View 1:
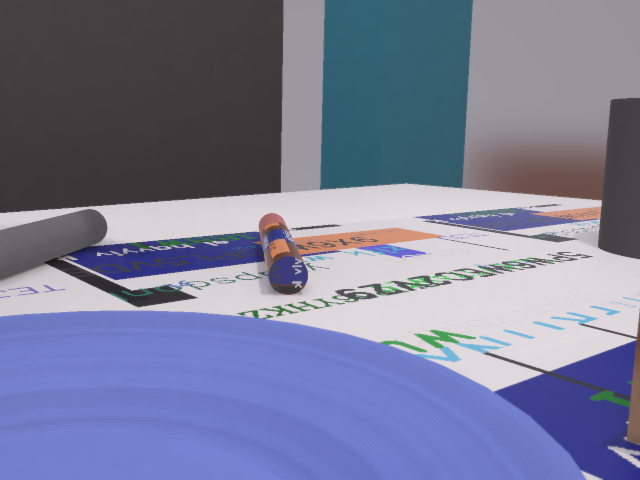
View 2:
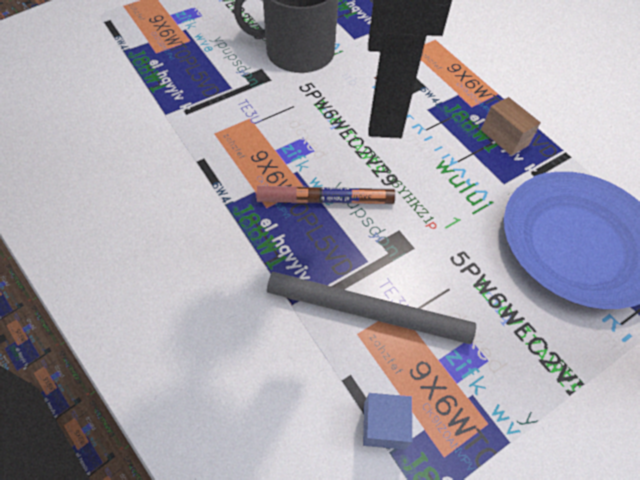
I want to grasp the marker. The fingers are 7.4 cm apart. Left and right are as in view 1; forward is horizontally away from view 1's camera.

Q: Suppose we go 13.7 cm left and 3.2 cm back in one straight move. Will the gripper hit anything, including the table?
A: No.
